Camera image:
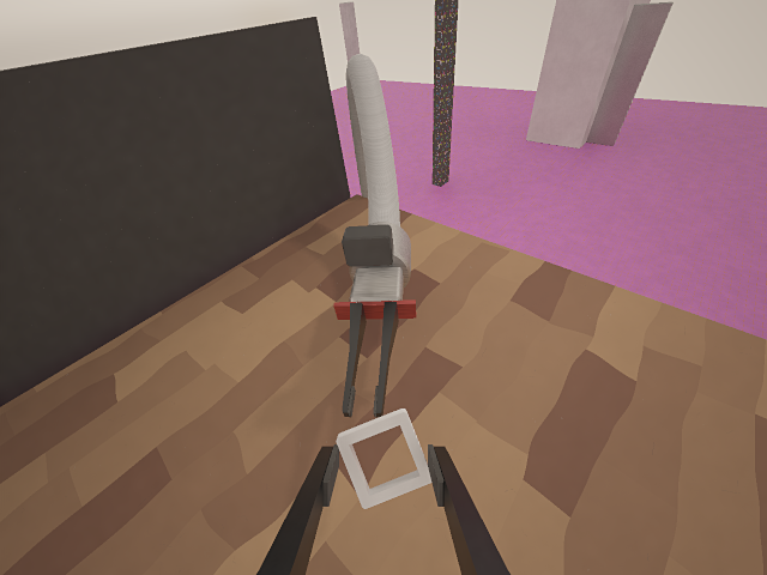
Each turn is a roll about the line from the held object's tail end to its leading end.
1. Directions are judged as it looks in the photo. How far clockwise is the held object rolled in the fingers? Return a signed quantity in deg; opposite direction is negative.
-22
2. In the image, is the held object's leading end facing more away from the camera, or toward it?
Away
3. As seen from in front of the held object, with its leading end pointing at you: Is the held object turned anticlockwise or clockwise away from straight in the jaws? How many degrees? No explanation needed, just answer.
22° clockwise
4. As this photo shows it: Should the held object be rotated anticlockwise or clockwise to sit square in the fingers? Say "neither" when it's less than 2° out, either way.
Clockwise
